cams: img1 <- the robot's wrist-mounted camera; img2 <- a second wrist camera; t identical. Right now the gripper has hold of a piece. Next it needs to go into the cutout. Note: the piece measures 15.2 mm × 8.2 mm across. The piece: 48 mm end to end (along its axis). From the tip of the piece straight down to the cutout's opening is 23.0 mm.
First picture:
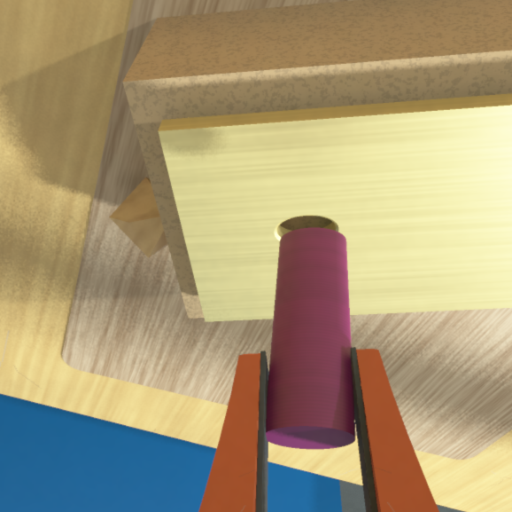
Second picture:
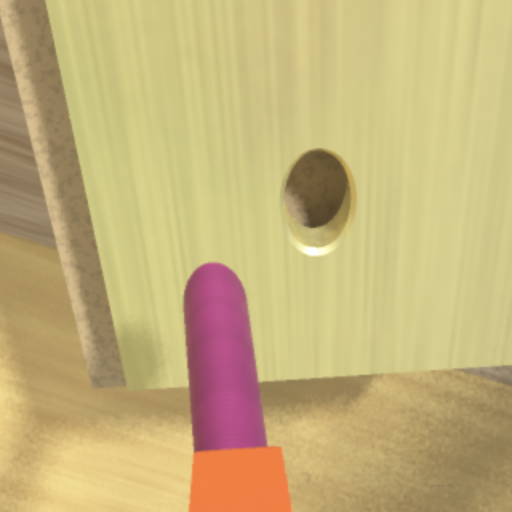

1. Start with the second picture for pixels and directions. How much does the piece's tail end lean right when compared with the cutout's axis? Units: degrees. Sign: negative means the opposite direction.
3
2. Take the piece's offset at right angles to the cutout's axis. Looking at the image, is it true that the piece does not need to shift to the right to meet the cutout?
No
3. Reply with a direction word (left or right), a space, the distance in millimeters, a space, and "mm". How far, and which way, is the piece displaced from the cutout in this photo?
left 15 mm
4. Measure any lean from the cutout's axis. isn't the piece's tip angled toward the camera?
yes
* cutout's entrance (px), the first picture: x=306, y=231
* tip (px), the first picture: x=312, y=241
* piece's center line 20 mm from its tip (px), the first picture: x=311, y=308
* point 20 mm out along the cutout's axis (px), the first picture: x=309, y=279
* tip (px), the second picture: x=215, y=308
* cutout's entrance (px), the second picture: x=317, y=204
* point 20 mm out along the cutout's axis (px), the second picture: x=331, y=291
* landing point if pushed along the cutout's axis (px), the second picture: x=214, y=206
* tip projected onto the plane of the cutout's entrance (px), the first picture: x=308, y=185
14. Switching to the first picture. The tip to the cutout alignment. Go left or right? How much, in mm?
1 mm left
